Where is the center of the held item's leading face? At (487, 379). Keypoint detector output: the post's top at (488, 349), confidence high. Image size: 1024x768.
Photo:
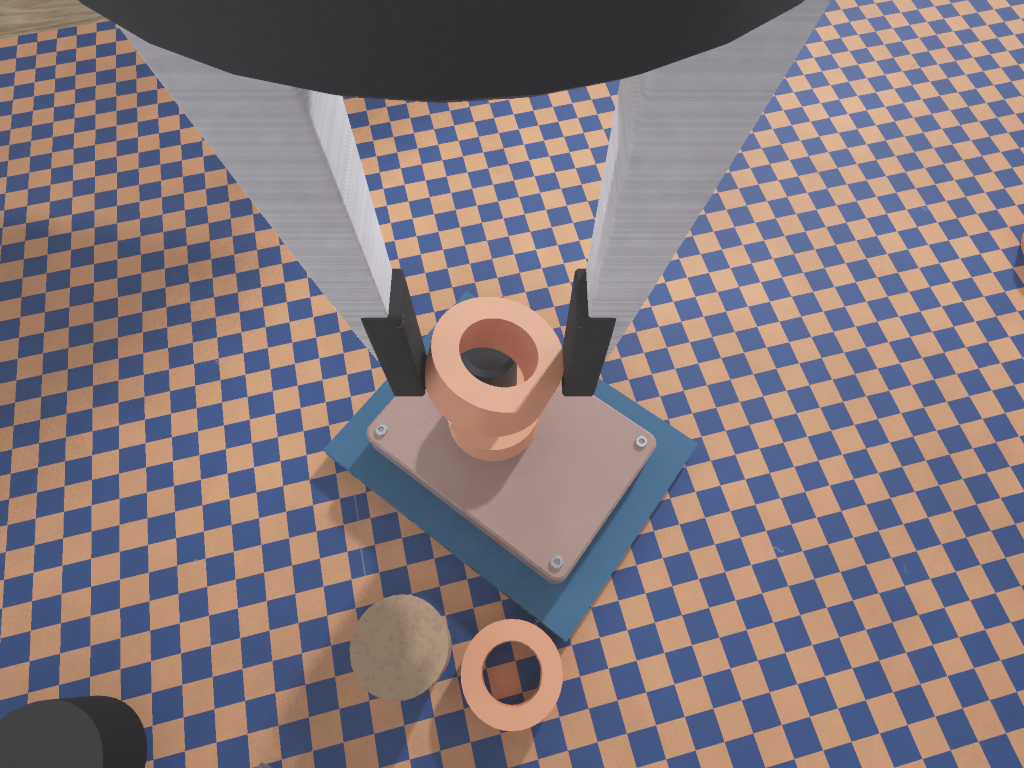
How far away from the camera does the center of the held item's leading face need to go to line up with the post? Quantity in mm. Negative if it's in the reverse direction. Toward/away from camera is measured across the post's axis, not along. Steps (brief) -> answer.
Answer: Leading end at (487, 379), post at (488, 349)
Gap along the axis ≈ 12.3 mm
Pushed straight on, it lands at (489, 397)
Its miss has a component of 47.7 px closer to the camera
Scale that way ≈ 3.16 px/mm
Offset = 47.7 / 3.16 = 15.1 mm
Answer: 15.1
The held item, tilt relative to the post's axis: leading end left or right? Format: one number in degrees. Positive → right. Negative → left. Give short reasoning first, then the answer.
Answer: Leading end at (487, 379)
10 mm back along its center line: (495, 359)
If it were straight, that would be at (486, 363)
The difference has a component of 10.0 px right
At about 3.98 px/mm, that's 10.0 / 3.98 = 2.5 mm
Its upper end leans asin(2.5 / 10) = 14° that way, so its leading end points left
Answer: -14
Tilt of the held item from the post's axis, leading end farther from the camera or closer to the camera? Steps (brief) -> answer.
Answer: Leading end at (487, 379)
10 mm back along its center line: (495, 359)
If it were straight, that would be at (486, 363)
The difference has a component of 3.5 px farther from the camera
At about 3.59 px/mm, that's 3.5 / 3.59 = 1.0 mm
Its upper end leans asin(1.0 / 10) = 6° that way, so its leading end points closer to the camera
Answer: closer
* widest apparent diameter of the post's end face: 46 px
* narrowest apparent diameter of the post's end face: 41 px
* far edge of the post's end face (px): (486, 328)
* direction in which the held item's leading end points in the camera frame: [-0.24, 0.49, 0.84]
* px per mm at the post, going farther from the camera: 3.1
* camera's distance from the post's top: 18.8 cm
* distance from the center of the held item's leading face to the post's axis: 15.1 mm
